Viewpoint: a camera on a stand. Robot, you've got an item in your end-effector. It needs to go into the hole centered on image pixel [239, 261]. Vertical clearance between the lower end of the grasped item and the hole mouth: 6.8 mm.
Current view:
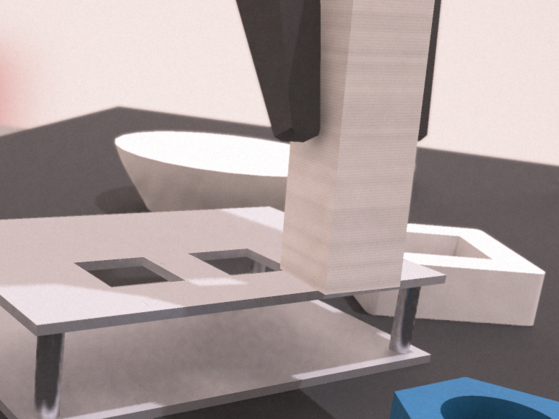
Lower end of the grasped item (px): [338, 277]
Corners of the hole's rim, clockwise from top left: [187, 253], [247, 248], [292, 269], [231, 275]
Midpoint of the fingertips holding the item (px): [352, 140]
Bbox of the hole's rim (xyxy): [187, 248, 292, 275]
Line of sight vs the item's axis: 73.2°
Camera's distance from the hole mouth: 20.3 cm
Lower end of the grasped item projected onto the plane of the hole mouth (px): [333, 309]
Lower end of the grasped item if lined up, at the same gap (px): [243, 232]
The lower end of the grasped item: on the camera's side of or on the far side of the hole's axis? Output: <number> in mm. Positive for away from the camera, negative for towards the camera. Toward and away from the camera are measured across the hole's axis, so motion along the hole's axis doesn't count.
-26.0
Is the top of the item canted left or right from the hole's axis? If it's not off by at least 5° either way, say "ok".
ok
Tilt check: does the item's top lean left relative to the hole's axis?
Yes
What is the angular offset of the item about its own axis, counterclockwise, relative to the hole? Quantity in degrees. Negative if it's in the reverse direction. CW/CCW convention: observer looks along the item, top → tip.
-9.5
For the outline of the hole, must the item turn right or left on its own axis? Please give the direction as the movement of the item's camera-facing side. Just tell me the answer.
Right
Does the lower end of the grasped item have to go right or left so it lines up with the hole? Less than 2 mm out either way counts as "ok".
Left
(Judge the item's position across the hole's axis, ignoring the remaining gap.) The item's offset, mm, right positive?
21.2 mm
